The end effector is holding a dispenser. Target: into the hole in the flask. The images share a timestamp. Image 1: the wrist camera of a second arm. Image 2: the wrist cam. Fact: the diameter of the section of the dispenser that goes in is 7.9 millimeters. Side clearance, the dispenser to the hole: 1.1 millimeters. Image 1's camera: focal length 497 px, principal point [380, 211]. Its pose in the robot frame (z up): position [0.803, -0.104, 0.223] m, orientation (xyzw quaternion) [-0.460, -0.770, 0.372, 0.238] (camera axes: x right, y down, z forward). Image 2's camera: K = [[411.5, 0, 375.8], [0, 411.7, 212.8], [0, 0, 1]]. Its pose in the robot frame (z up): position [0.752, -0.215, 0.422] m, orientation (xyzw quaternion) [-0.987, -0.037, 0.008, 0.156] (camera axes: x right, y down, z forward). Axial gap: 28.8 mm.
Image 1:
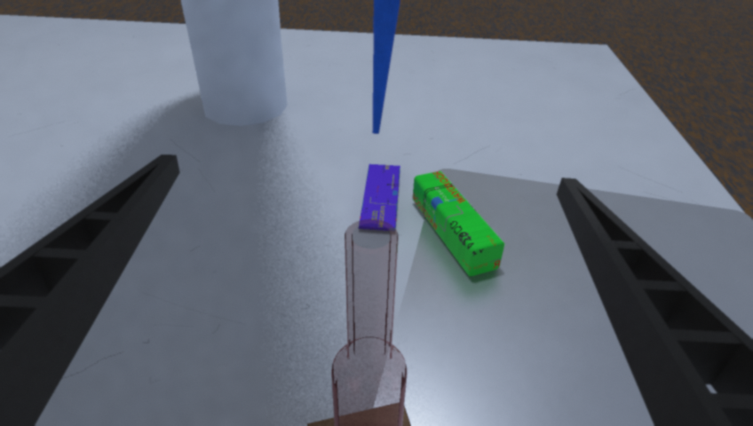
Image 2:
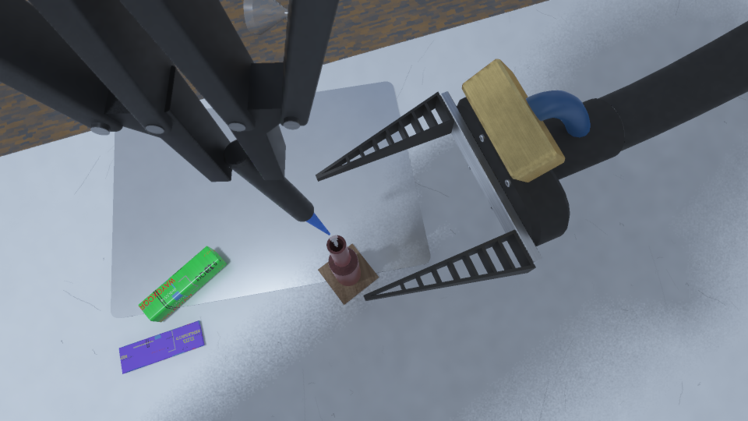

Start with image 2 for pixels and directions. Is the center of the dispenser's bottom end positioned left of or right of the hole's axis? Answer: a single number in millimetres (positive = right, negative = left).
-2
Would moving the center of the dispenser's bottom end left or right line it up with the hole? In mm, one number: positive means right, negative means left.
+2
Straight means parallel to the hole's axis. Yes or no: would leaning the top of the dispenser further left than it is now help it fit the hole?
no
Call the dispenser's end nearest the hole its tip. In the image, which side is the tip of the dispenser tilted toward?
Right
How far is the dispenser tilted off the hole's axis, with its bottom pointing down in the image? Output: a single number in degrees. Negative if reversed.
0
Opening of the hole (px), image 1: [371, 235]
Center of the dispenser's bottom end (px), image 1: [375, 132]
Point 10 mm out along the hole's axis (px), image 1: [372, 204]
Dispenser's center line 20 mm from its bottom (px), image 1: [383, 39]
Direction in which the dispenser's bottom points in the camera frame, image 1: [-0.09, 0.88, 0.47]
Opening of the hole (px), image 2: [336, 244]
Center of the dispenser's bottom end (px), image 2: [329, 234]
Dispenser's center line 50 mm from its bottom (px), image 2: [302, 210]
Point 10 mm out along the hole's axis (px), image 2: [334, 241]
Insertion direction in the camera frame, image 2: [0.00, 0.31, 0.95]
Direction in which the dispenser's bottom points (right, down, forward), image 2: [0.18, 0.30, 0.94]
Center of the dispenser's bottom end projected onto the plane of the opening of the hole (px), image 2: [333, 244]
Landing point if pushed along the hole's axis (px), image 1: [373, 231]
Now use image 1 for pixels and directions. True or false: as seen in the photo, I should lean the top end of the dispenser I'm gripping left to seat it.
True
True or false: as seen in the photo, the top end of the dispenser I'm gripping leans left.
False
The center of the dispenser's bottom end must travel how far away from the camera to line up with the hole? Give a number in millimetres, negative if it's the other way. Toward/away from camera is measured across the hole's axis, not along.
-2
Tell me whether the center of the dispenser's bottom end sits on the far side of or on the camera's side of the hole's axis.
Far side
